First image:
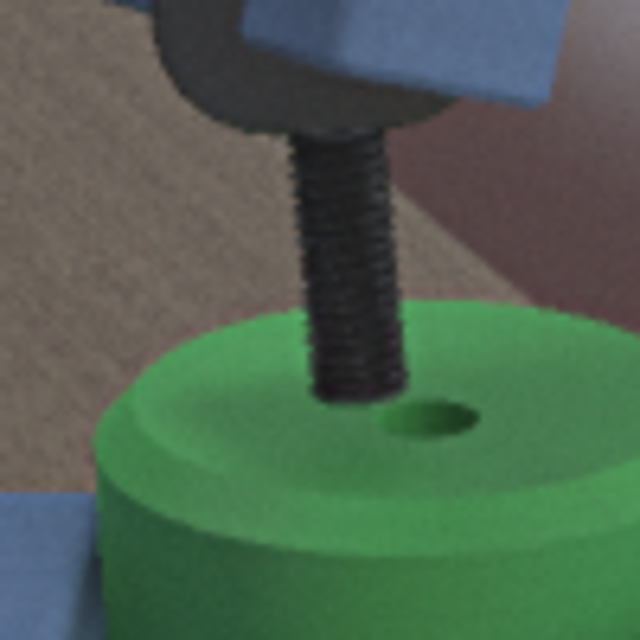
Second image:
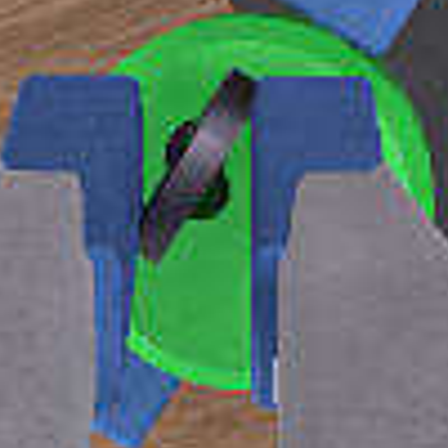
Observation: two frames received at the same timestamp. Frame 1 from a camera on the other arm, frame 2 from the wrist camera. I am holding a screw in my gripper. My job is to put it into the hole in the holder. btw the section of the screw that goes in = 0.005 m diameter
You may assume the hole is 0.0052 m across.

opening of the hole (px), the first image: (427, 418)
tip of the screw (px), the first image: (360, 392)
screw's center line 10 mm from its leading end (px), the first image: (341, 189)
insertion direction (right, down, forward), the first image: [-0.01, 0.90, 0.45]
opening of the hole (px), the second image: (200, 190)
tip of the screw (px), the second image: (196, 148)
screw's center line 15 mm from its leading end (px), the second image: (194, 161)
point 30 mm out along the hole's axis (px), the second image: (159, 238)
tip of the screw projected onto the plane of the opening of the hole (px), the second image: (199, 145)
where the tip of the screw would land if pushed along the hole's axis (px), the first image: (361, 434)

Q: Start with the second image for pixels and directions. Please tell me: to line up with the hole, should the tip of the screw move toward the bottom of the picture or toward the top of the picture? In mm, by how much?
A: down, 3.8 mm

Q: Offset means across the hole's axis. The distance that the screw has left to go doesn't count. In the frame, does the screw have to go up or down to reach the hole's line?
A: It has to go down in the frame.

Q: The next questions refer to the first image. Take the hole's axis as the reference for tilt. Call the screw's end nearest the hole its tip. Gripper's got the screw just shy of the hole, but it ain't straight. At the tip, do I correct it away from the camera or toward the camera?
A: Away

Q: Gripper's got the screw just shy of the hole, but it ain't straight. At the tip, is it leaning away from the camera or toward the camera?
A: Toward
